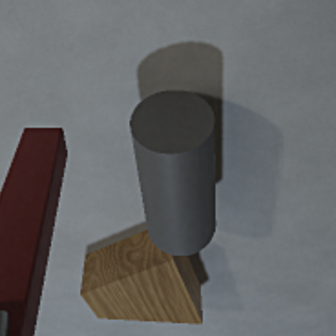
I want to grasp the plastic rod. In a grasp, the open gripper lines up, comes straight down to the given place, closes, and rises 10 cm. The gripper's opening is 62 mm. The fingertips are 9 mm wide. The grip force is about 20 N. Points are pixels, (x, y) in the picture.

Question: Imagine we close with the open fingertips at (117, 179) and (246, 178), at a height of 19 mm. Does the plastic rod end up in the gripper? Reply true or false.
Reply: true
